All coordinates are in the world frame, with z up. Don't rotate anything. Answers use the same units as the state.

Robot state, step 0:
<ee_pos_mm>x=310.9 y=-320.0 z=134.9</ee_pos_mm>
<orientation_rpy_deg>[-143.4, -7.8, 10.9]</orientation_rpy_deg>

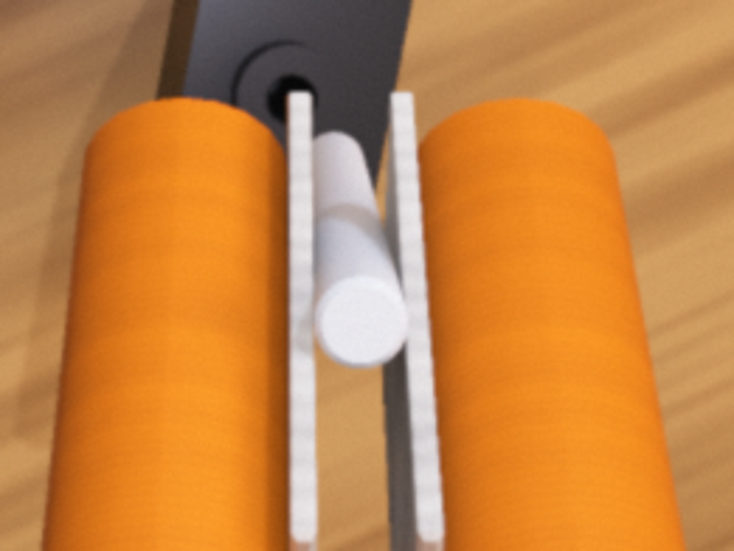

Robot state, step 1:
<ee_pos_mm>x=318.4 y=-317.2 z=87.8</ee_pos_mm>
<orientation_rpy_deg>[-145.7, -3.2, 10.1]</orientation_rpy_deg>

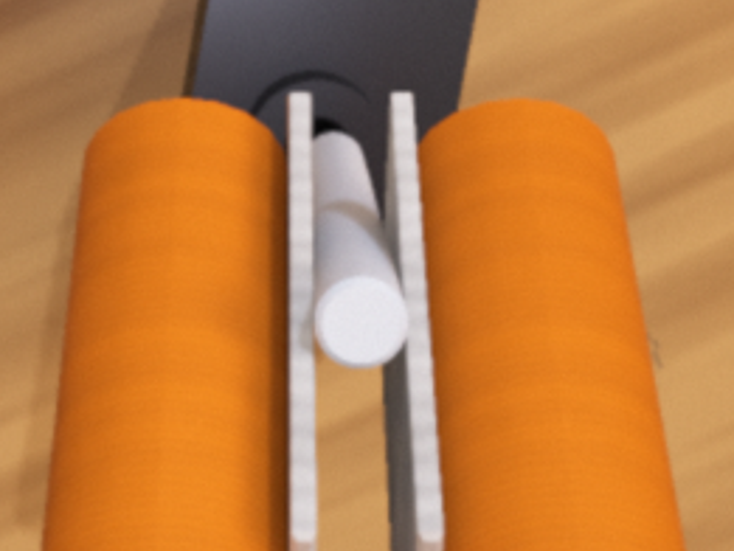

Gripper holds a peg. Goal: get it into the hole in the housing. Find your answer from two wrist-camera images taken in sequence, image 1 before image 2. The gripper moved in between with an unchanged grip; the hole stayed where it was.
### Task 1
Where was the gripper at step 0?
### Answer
x=310.9 y=-320.0 z=134.9
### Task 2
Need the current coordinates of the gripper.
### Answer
x=318.4 y=-317.2 z=87.8
